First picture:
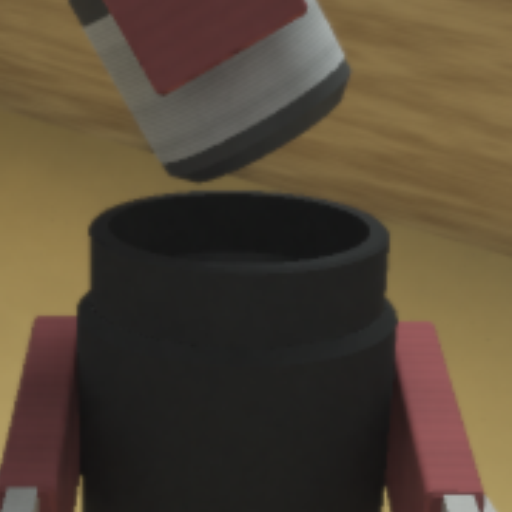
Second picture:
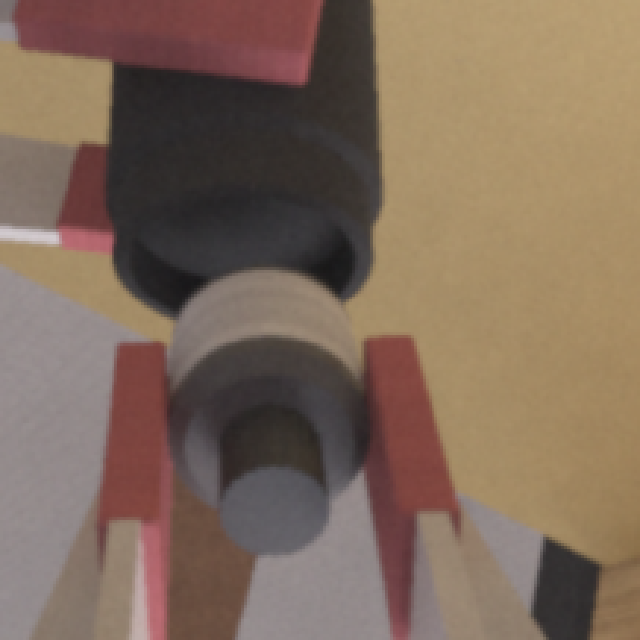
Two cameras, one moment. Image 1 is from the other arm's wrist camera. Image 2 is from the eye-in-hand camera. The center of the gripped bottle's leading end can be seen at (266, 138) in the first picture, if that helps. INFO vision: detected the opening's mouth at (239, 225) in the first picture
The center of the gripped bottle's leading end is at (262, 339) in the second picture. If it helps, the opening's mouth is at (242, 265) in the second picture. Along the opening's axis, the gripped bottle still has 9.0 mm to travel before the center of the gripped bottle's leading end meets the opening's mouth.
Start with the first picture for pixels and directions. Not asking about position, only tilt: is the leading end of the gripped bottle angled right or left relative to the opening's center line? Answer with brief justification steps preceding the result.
Leading end at (266, 138)
10 mm back along its center line: (221, 54)
If it were straight, that would be at (270, 42)
The difference has a component of 48.4 px left
At about 9.52 px/mm, that's 48.4 / 9.52 = 5.1 mm
Its tail end leans asin(5.1 / 10) = 31° that way, so its leading end points right
Final answer: Right
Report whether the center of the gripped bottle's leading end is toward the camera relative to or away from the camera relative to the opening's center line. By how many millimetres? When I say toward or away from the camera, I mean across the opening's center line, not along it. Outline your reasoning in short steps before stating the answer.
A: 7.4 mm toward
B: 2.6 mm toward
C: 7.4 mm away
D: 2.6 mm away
The first picture: leading end at (266, 138), opening at (239, 225)
The second picture: leading end at (262, 339), opening at (242, 265)
Let g be the gap along the axis, d the offset away from the first picture's camera, and s the offset to the right in the first picture
s ≈ 2.7 mm
In the first picture it looks 9.4 mm out along the axis: 0.96 g + 0.26 d = 9.4
In the second picture it looks 2.5 mm across the axis (right is positive): 1.0 d - 0.03 s = 2.5
Solving: g = 9.1 mm, d = 2.6 mm
Final answer: D
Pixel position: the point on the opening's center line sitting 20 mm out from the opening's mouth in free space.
(244, 35)
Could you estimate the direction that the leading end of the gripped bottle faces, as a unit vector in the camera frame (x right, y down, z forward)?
[0.49, 0.81, 0.32]
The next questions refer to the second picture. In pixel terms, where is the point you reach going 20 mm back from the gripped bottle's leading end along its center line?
(268, 425)
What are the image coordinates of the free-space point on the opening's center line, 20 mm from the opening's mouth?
(241, 407)
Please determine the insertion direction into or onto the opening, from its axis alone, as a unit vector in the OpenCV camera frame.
[0.02, -0.88, 0.47]
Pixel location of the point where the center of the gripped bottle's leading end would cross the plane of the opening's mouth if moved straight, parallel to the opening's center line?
(262, 278)
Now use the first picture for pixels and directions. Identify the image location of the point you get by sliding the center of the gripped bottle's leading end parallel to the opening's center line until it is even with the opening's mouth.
(263, 219)
